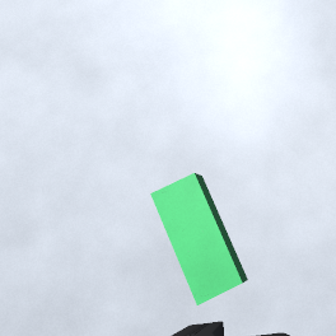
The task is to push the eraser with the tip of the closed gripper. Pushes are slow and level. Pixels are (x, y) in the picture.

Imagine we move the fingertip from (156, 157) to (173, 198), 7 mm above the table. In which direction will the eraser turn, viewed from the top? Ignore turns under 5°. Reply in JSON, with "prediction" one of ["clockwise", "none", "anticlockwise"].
{"prediction": "none"}
